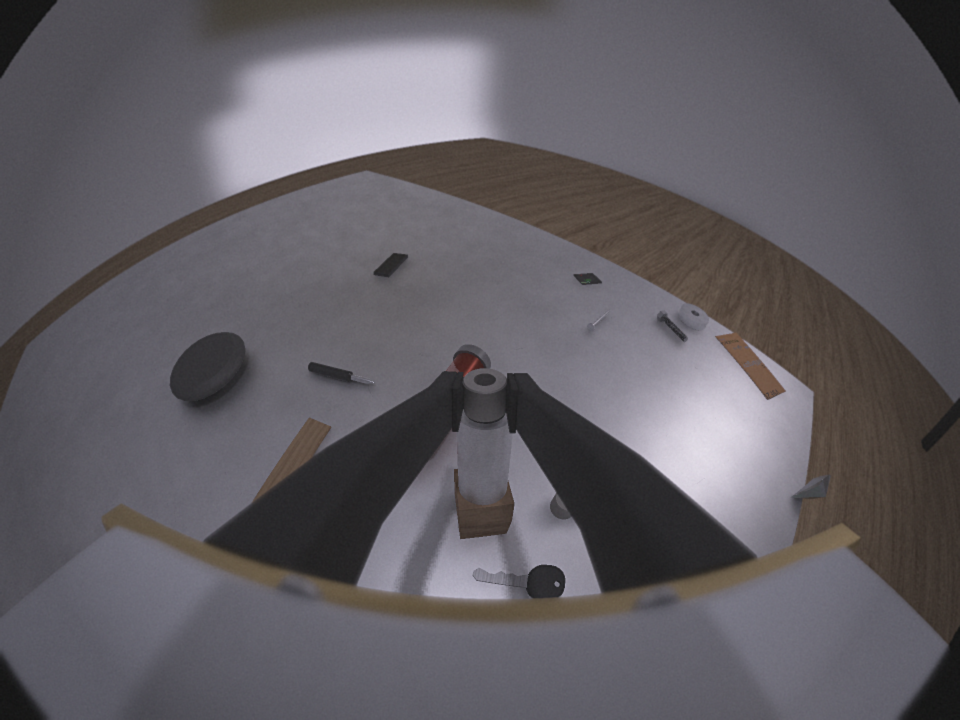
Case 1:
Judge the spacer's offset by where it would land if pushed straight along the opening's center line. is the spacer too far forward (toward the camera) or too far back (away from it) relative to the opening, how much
too far forward, 5.0 mm
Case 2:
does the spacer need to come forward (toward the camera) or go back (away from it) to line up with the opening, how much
back, 5.0 mm
